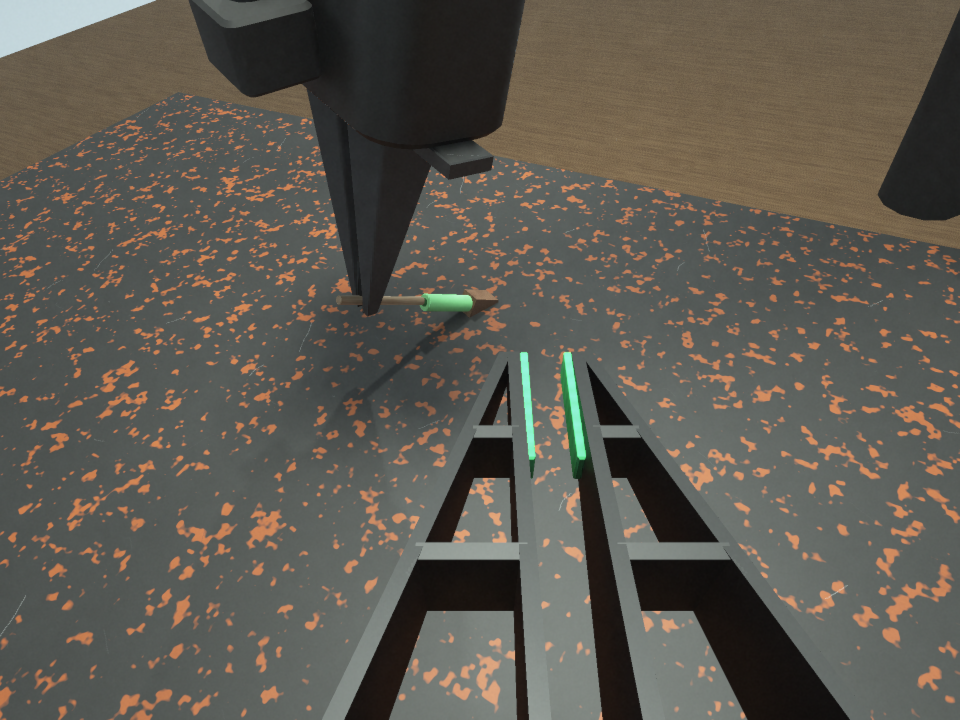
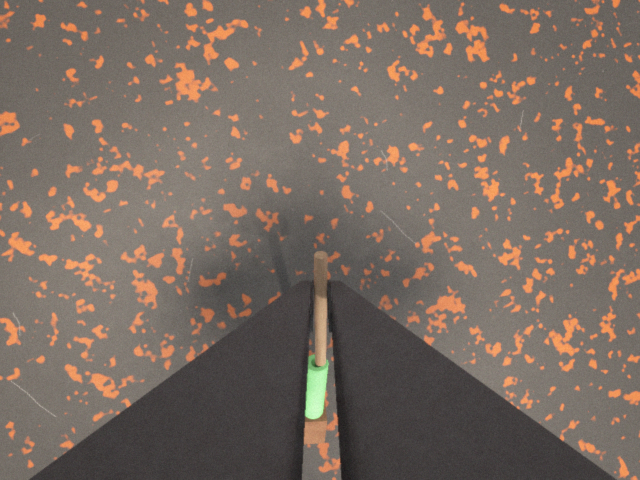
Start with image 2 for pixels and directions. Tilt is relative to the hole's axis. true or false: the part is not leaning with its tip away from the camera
false
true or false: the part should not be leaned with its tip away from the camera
true
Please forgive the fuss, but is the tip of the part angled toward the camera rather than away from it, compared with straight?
No
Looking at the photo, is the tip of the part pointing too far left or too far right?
It's pointing too far right.
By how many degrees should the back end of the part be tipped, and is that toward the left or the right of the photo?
4°, toward the right.
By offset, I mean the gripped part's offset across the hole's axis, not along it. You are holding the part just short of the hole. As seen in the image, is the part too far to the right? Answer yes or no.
Yes
